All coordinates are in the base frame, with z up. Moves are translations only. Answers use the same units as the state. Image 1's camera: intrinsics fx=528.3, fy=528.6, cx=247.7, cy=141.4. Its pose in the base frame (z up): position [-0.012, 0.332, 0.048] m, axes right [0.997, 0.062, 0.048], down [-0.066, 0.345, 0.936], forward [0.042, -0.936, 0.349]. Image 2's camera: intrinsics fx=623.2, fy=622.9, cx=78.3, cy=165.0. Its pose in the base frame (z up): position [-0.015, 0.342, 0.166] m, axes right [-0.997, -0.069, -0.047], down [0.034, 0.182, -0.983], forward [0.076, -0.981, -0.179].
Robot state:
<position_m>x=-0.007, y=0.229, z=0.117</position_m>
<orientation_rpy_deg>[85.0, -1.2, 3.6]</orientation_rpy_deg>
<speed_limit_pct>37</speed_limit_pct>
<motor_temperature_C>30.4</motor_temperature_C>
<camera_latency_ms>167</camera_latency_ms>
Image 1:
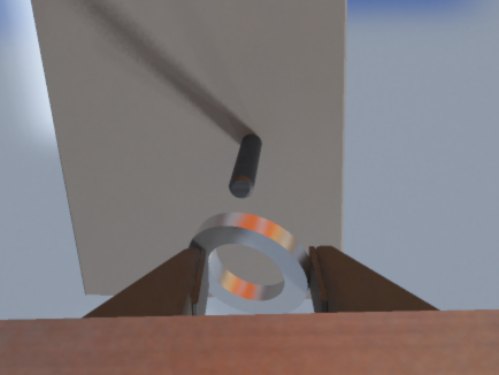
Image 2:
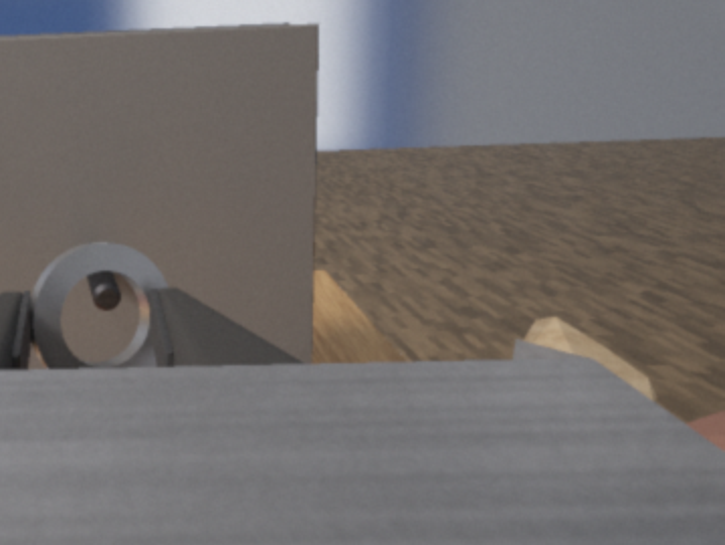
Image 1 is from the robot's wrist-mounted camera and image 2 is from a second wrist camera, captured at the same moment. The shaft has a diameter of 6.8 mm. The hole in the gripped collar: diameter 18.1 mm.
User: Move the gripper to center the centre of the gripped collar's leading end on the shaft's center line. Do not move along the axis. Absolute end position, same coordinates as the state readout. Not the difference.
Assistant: x=-0.012, y=0.228, z=0.110

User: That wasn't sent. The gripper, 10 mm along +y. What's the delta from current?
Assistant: x=0.000, y=0.010, z=0.000
